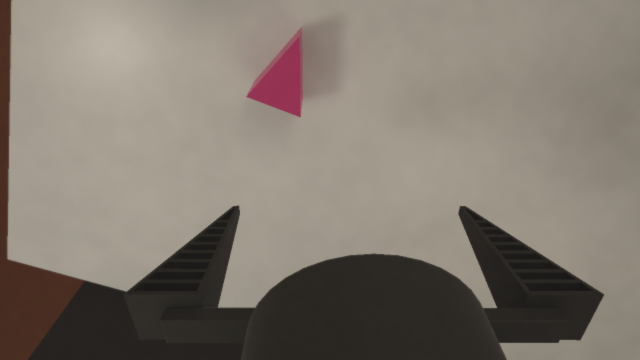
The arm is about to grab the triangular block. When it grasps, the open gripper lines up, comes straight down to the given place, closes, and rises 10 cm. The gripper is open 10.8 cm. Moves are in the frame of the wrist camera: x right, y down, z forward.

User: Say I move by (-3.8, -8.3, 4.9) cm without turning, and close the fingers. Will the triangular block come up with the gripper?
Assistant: Yes

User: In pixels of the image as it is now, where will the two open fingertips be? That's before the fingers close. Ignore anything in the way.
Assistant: (195, 69) and (369, 70)

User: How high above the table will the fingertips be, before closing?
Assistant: 2.0 cm

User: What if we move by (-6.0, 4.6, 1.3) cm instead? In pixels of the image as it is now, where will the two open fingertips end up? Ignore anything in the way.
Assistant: (131, 294) and (336, 294)

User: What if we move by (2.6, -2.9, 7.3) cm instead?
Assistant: (300, 159) and (458, 159)

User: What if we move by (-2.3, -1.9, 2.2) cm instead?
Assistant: (206, 172) and (403, 172)

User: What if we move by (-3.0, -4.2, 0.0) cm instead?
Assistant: (179, 123) and (399, 124)

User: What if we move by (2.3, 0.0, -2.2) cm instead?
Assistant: (281, 213) and (528, 213)

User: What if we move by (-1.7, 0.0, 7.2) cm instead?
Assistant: (237, 201) and (396, 201)

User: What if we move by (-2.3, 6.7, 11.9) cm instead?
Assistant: (242, 282) and (376, 282)

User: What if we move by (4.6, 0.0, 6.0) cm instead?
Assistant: (329, 202) and (495, 202)
